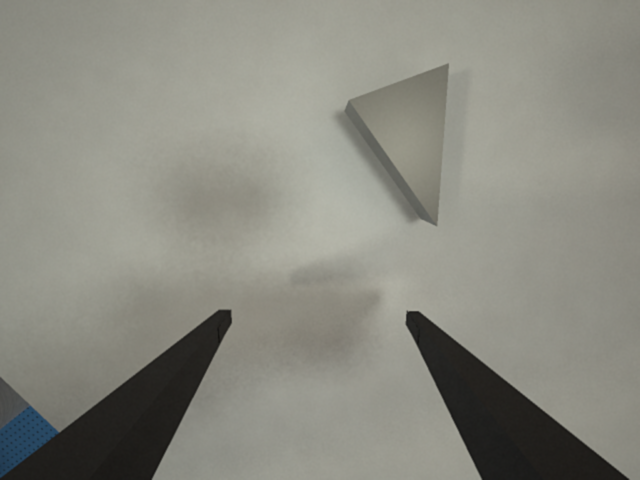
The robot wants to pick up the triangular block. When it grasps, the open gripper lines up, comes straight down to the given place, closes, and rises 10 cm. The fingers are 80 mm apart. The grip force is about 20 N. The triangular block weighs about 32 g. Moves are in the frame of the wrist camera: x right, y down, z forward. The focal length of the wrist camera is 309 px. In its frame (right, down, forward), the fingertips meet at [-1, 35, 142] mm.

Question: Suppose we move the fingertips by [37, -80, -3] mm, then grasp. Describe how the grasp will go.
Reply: It's held firmly, and lifts cleanly.

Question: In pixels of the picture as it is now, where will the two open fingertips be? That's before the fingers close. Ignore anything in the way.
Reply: [311, 139] and [489, 141]

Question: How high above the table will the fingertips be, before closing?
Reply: 21 mm

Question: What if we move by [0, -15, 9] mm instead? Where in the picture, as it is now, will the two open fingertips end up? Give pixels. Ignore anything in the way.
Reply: [237, 280] and [400, 282]
